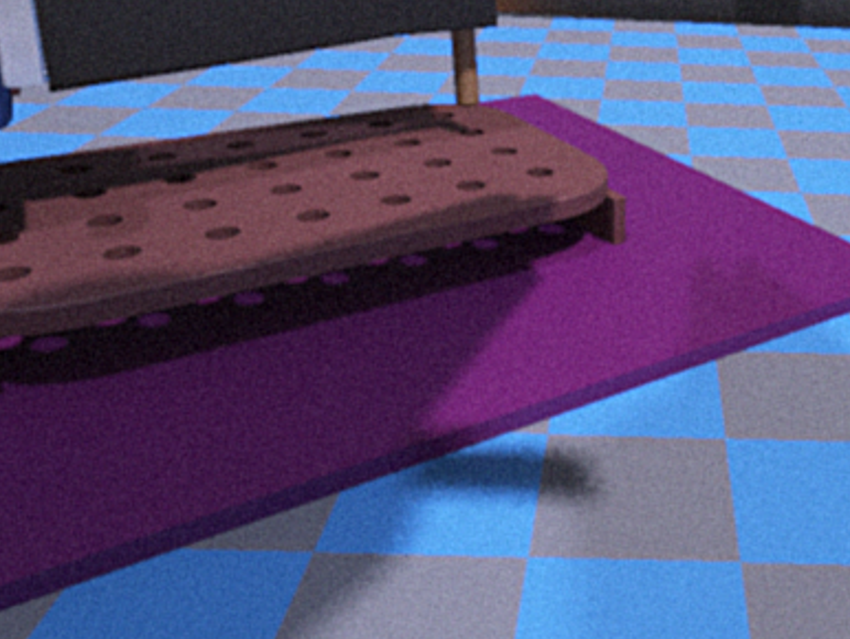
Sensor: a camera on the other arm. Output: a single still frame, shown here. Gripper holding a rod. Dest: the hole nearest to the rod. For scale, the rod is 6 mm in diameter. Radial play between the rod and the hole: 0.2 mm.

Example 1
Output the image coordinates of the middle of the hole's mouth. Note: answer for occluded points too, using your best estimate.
(472,132)
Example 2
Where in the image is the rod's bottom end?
(467,105)
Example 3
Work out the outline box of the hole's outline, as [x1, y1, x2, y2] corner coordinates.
[459, 128, 484, 136]
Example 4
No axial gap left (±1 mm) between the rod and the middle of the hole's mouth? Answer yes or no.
No
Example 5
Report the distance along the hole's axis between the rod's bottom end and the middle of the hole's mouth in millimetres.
7.1 mm
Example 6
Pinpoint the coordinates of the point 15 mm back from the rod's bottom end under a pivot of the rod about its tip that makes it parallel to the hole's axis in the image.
(466,45)
